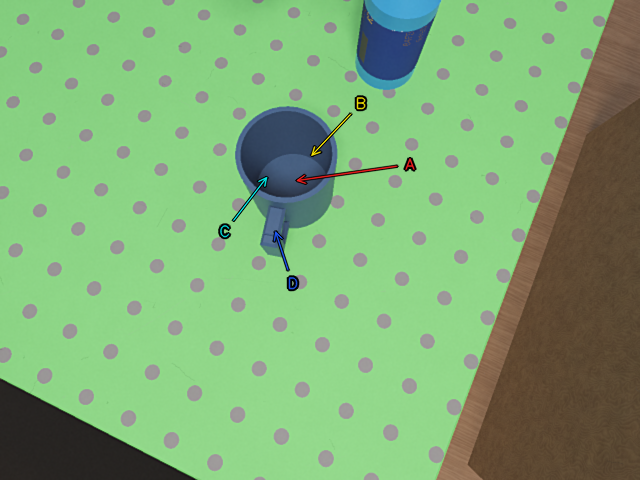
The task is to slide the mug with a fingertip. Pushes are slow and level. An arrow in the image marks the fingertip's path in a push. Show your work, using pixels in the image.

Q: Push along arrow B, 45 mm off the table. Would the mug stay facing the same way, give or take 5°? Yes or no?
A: Center of mass: (289, 183)
Path: (350, 114) to (312, 155)
Looking along the push, its line passes 1 mm left of the center of mass.
That leaves almost no lever to turn it.
Answer: Yes
